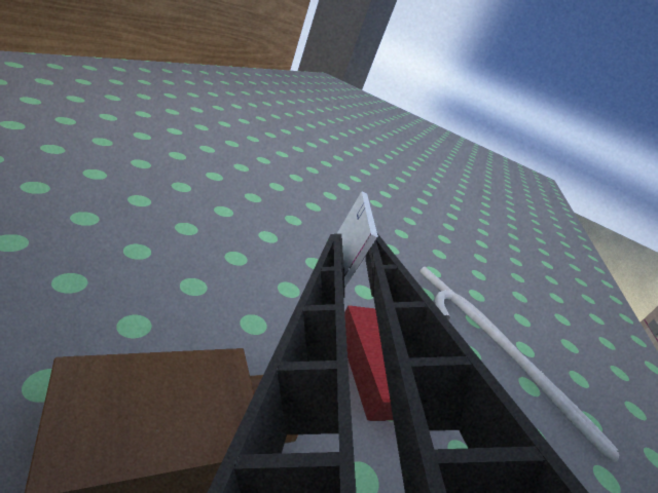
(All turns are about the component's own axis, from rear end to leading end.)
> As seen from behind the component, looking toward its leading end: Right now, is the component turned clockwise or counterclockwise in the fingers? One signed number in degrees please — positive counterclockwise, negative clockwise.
-29.4
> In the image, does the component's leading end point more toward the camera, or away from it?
Away
